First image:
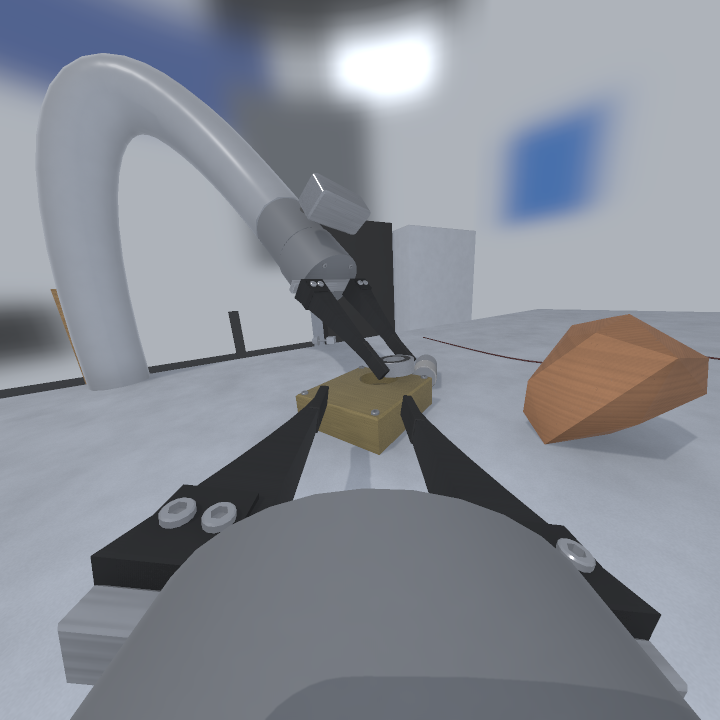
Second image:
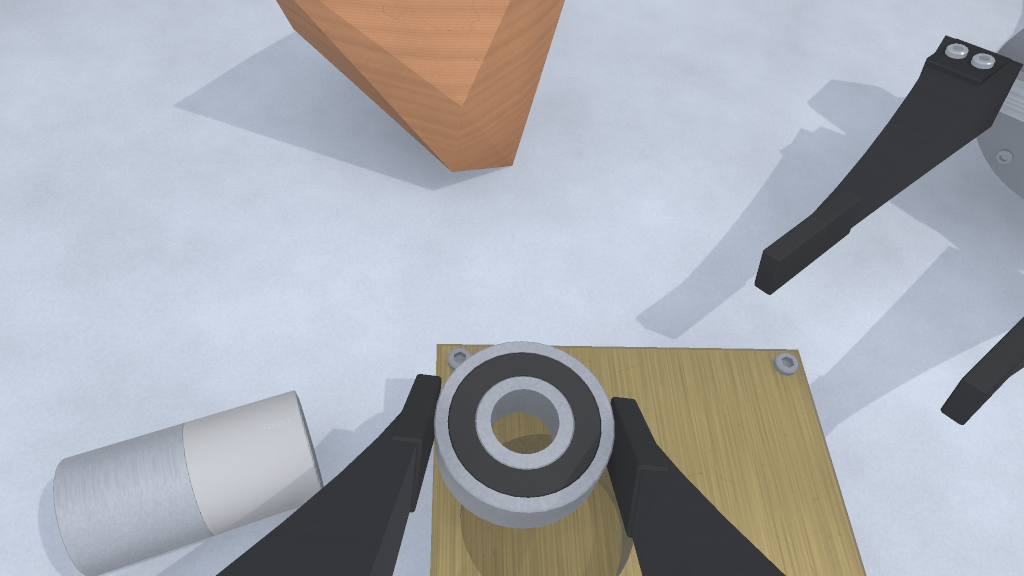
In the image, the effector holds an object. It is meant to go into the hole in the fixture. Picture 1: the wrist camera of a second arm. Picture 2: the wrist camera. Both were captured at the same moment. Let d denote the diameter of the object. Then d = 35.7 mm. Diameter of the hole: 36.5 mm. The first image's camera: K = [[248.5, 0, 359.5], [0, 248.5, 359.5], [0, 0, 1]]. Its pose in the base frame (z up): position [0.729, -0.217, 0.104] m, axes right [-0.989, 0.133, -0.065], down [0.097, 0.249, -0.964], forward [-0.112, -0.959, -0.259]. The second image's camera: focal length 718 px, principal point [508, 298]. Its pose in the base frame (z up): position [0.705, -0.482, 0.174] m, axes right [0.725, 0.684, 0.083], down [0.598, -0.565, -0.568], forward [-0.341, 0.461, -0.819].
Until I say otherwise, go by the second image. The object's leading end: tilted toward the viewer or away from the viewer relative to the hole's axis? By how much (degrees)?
Away, 3°
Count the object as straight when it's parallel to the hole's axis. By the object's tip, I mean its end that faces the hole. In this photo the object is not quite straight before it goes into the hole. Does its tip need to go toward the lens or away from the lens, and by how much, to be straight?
Toward the lens, 3°
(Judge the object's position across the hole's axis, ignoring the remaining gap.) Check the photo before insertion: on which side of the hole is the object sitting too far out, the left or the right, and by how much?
The left, 10.0 mm
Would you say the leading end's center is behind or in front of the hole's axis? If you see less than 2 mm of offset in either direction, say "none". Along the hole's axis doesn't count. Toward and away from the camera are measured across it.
Behind
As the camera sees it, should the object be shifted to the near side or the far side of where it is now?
the near side
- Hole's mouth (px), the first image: [378, 377]
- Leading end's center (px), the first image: [394, 371]
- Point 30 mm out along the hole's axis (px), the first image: [377, 346]
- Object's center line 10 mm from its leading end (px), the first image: [393, 361]
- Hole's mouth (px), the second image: [547, 515]
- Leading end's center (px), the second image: [520, 442]
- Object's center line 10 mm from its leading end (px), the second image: [524, 424]
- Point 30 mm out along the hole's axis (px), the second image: [570, 460]
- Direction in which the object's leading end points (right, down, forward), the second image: [-0.07, 0.52, 0.85]
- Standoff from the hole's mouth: 6.2 mm
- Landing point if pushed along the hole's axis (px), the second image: [517, 453]
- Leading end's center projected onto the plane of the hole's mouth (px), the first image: [394, 378]
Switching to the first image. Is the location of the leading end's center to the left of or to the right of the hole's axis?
Right
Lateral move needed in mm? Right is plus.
-14.6 mm
